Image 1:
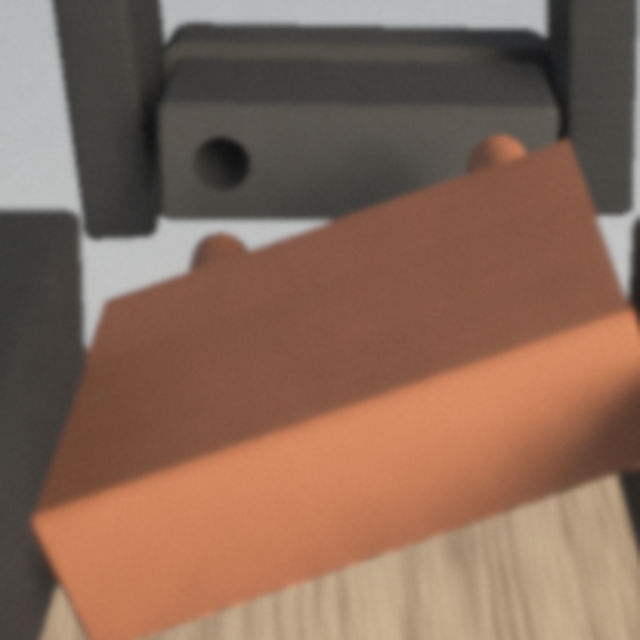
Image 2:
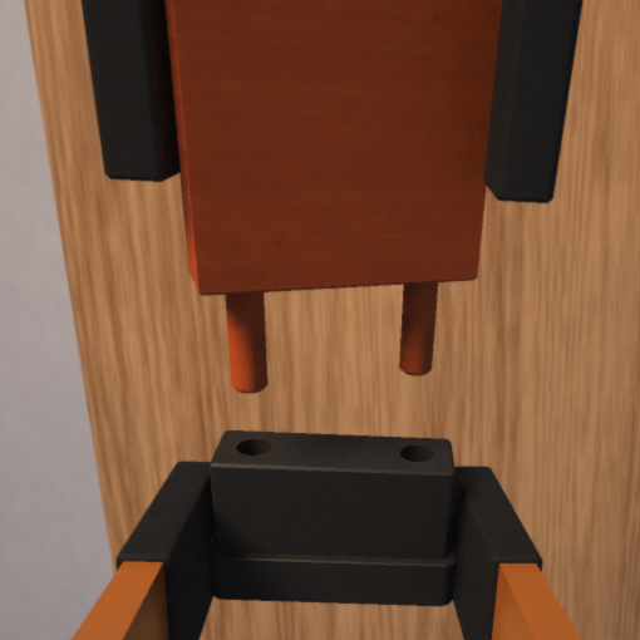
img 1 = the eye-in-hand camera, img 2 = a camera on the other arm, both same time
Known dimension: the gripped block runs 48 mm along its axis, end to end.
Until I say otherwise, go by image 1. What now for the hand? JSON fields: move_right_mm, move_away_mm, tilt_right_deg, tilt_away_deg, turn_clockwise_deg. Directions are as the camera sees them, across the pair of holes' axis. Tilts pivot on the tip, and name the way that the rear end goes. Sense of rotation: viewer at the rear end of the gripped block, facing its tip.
{"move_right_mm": 0.0, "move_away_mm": 0.0, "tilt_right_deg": 0, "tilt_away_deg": 0, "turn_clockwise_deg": 21}

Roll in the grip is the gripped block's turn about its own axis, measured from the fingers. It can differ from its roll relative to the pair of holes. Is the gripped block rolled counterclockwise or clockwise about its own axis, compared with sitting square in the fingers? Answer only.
Counterclockwise
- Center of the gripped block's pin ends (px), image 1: (359, 209)
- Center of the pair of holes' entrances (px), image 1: (359, 165)
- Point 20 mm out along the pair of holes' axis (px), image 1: (359, 245)
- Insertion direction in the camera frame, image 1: [-0.10, -0.30, 0.95]
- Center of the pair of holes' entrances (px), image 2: (335, 450)
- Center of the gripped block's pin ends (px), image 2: (336, 379)
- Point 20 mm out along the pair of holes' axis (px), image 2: (336, 323)
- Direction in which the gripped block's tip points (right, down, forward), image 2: [-0.05, 0.88, 0.48]
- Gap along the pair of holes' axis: 1.16 cm
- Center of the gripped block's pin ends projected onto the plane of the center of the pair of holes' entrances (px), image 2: (335, 450)
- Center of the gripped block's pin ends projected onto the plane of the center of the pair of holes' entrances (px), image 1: (359, 164)
